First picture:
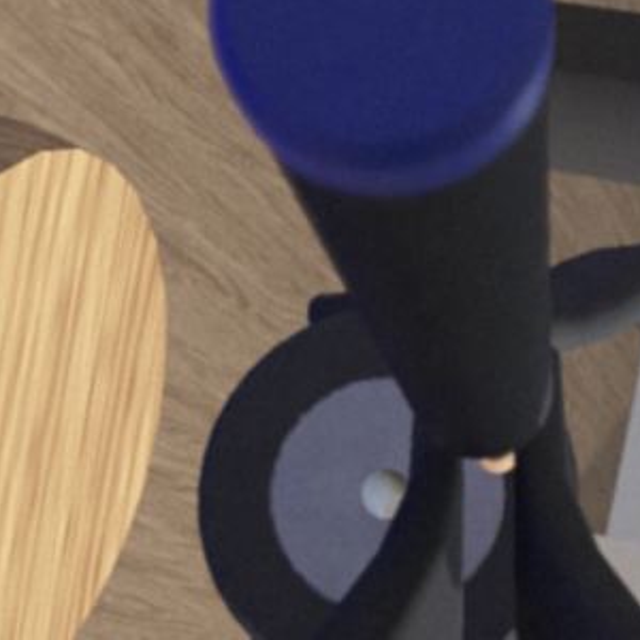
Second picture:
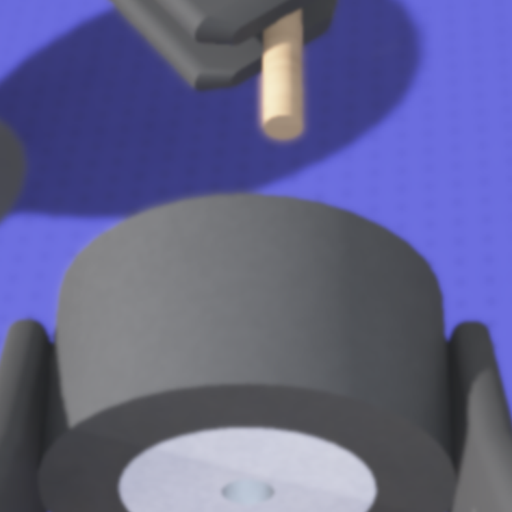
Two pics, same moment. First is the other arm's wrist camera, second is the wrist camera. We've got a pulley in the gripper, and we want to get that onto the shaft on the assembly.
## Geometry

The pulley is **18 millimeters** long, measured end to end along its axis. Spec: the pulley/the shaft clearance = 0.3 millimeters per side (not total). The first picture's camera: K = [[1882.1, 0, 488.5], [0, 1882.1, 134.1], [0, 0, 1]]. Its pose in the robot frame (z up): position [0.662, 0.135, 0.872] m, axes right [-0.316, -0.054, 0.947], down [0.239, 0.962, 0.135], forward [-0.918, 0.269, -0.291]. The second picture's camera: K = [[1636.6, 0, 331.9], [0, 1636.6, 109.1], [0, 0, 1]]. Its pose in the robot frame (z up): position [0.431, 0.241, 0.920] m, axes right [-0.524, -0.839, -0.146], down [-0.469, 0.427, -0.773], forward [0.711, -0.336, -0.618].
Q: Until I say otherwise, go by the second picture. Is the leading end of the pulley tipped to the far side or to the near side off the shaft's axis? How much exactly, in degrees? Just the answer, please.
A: 1° to the far side

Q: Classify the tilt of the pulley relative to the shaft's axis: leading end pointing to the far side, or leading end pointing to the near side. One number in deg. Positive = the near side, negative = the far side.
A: -1

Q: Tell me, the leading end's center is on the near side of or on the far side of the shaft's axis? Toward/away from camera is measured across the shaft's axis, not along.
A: far side

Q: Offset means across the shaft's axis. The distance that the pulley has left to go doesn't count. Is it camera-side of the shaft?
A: No.

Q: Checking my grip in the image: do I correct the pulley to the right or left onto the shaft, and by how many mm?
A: Right, 3 mm

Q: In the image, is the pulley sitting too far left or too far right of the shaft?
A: Left
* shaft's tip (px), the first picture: (497, 450)
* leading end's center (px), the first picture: (386, 493)
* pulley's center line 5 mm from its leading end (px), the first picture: (392, 499)
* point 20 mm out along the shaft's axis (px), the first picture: (504, 477)
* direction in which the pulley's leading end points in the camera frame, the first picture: [-0.05, -0.29, -0.96]
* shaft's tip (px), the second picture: (283, 127)
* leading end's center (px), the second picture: (252, 303)
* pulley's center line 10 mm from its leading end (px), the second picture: (249, 407)
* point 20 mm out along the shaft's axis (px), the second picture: (284, 329)
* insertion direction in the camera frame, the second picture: [-0.02, -0.77, 0.63]
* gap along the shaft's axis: 11 mm
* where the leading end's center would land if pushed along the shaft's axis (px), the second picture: (253, 194)
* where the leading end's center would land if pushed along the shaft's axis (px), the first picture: (373, 479)
